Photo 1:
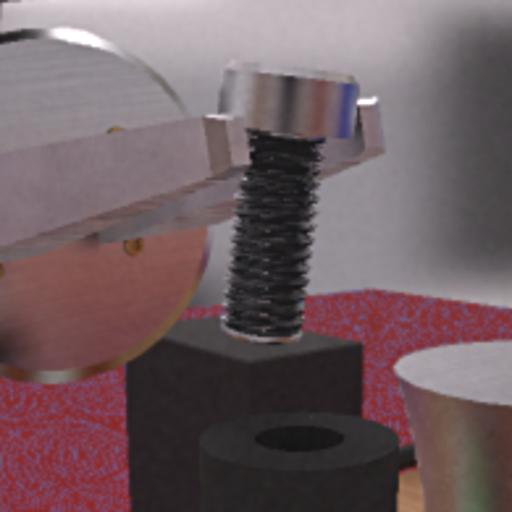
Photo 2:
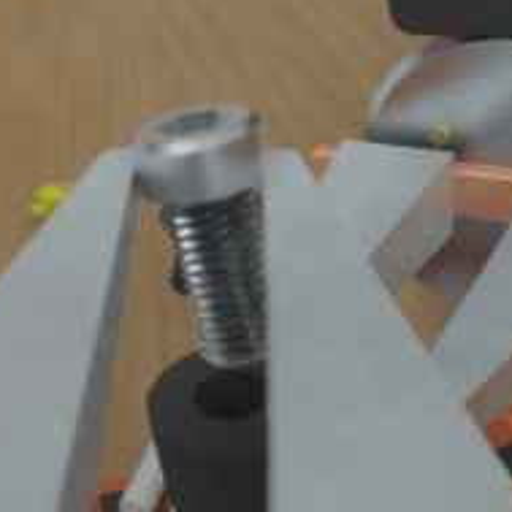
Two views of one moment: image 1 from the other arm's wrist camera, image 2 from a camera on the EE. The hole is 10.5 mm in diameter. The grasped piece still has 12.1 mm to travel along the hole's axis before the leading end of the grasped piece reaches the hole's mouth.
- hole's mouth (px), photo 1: (299, 438)
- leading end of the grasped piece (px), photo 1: (261, 332)
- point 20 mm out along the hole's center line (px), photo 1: (298, 268)
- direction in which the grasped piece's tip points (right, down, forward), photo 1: [-0.12, 0.98, 0.18]
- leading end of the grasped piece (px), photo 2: (241, 347)
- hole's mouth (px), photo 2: (232, 394)
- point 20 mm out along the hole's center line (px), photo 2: (212, 280)
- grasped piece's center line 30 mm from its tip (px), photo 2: (194, 128)
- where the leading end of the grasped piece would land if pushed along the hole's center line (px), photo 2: (251, 414)
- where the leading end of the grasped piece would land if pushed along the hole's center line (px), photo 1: (262, 432)
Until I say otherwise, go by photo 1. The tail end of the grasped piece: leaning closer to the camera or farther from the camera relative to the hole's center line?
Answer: closer
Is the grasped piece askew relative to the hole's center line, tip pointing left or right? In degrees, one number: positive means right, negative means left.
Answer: -7
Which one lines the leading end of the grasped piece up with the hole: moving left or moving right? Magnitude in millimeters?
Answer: right, 4.4 mm
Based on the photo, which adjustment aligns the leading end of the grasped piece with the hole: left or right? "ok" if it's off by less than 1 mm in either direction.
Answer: right
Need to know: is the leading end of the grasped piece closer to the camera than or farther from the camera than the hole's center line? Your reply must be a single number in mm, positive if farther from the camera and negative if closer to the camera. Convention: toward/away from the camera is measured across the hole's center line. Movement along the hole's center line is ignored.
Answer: +2.6
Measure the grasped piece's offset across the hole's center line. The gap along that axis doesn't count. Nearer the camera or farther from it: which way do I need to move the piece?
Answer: Nearer the camera.
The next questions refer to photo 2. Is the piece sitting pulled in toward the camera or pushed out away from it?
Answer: Pulled in toward the camera, 4.7 mm.
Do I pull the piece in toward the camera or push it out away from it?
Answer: Push it out away from the camera, 4.7 mm.
